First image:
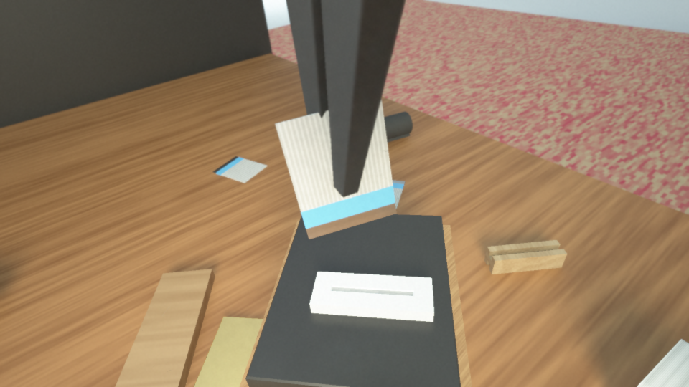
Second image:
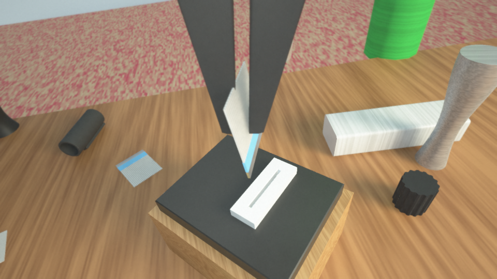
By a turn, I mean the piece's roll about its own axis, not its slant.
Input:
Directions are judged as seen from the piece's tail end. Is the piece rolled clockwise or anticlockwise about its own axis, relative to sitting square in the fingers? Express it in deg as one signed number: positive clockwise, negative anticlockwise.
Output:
+14
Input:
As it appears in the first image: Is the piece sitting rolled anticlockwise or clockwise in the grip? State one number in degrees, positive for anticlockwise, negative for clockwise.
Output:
-14
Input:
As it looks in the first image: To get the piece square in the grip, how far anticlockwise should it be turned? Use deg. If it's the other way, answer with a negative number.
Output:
+14
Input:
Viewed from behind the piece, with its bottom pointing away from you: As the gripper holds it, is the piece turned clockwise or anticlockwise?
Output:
clockwise
